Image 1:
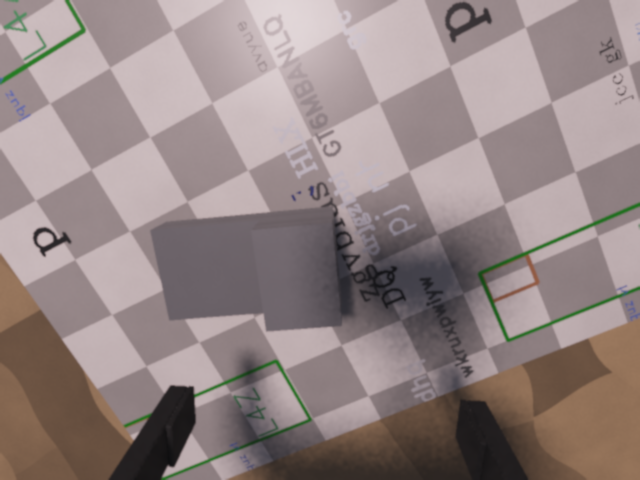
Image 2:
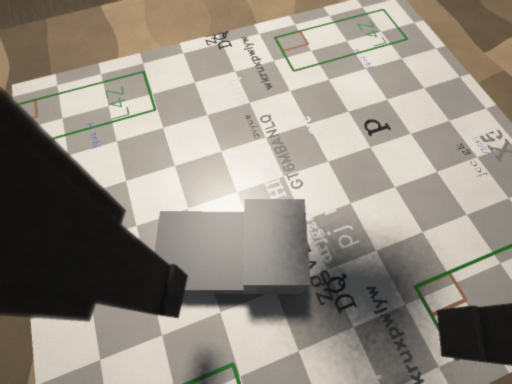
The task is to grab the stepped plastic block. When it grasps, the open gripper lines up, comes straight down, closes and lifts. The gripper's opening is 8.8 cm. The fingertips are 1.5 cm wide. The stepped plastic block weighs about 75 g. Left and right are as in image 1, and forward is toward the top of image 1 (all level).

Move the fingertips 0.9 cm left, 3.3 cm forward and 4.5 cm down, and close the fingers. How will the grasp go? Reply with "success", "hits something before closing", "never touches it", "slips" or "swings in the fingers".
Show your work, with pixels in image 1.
Open fingertips: [202, 268] and [410, 276]
Their height above the table: 2.3 cm
Way in: clear.
The fingers overlap it by 1.3 cm from their tips.
Width at the pads: 3.2 cm
Once gripped, the pads press on it about 5° from head-on.
Weight: about 75 g
Center of mass: [264, 265], 1.8 cm horizontally from the middle of where it's gripped
The pads can hold that.
Answer: success
